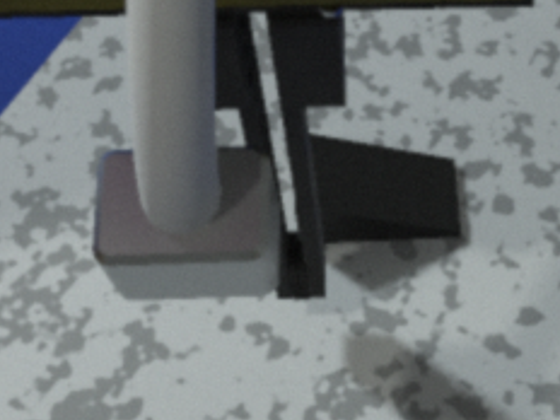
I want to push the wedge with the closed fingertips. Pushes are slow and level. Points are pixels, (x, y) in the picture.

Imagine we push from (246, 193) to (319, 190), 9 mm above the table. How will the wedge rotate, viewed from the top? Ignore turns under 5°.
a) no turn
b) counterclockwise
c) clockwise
a
